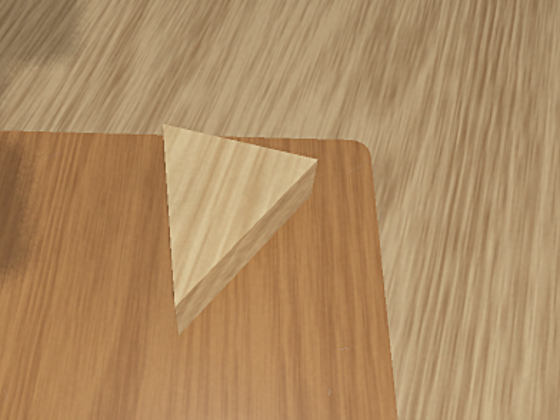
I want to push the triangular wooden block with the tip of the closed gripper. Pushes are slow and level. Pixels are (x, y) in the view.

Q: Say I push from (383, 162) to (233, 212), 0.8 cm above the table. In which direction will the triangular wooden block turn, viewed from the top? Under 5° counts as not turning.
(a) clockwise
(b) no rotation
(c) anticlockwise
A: b
